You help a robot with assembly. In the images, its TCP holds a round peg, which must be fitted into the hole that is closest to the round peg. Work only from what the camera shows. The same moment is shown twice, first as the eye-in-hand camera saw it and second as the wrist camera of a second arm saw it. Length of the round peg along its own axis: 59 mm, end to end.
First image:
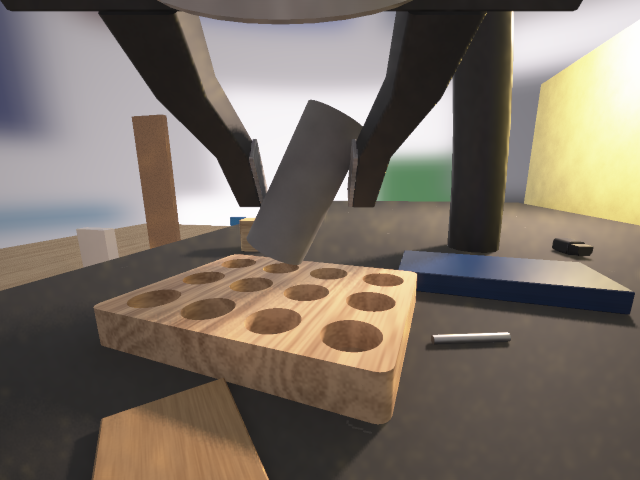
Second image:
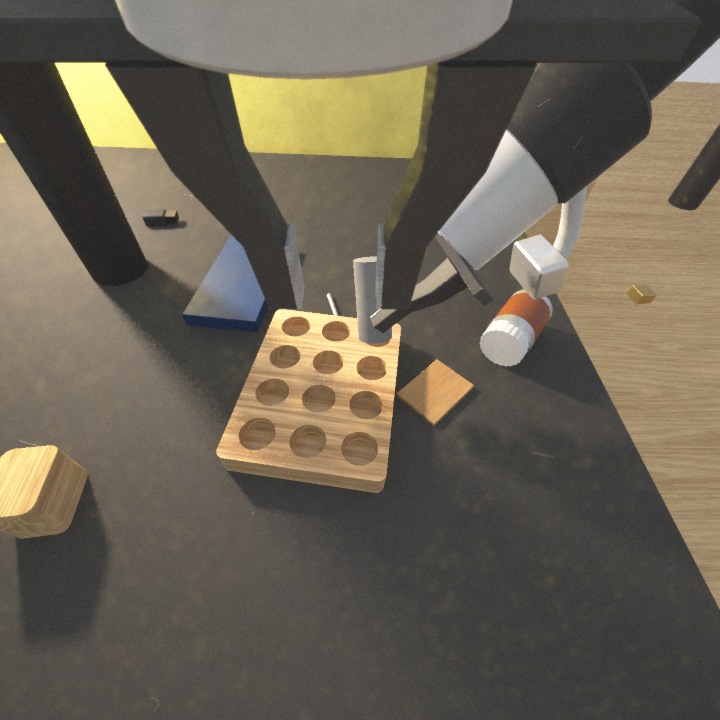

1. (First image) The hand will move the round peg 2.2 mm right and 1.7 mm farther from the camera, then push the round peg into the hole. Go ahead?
No. That move goes the wrong way. Tilt the round peg's top 26 degrees left and 6 degrees farther from the camera, pivoting on its bottom. Shift the round peg 2.2 mm left and 1.7 mm farther from the camera. Then guide it straight in.
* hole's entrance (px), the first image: (273, 320)
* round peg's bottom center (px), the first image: (275, 249)
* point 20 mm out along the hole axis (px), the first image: (271, 278)
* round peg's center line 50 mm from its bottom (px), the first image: (327, 138)
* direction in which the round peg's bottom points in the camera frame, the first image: [-0.45, 0.87, 0.21]
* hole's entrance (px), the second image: (372, 367)
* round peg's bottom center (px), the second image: (375, 337)
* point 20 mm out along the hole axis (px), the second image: (373, 351)
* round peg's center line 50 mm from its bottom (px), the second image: (371, 271)
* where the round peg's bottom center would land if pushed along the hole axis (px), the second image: (372, 365)
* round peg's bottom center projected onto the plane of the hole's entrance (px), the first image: (278, 321)
